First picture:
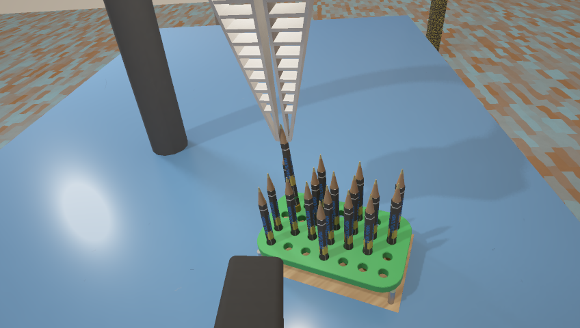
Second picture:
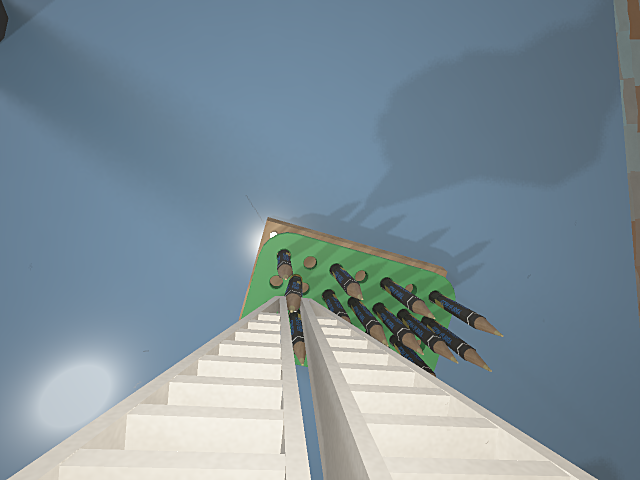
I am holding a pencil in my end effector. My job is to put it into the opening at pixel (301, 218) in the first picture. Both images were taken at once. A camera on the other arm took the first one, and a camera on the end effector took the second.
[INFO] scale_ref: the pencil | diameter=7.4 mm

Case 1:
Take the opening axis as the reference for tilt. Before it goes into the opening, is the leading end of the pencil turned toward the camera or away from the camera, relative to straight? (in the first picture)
toward
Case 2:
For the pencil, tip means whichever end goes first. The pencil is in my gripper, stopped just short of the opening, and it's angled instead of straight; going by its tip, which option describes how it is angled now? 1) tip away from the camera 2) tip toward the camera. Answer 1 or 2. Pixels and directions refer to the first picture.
2
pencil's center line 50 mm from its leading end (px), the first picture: x=288, y=166
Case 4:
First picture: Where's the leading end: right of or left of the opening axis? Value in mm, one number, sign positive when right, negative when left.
-2.9
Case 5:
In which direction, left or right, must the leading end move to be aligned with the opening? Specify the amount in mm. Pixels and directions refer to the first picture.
right, 2.9 mm
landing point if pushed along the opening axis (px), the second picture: x=295, y=278
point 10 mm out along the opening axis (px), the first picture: x=300, y=211
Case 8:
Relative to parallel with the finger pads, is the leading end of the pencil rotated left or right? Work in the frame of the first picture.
right
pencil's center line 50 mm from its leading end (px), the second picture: x=294, y=292
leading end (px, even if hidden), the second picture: x=296, y=280
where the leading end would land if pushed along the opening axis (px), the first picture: x=297, y=212
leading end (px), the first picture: x=297, y=210
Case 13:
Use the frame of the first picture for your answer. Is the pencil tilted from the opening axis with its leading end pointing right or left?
right
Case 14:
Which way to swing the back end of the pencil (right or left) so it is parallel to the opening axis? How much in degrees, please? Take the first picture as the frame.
right, 2°
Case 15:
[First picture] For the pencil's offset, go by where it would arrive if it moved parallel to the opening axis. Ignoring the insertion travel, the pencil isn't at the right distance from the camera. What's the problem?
It's too far from the camera.
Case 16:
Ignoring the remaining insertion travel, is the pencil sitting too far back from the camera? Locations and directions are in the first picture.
Yes.
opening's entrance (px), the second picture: x=302, y=289
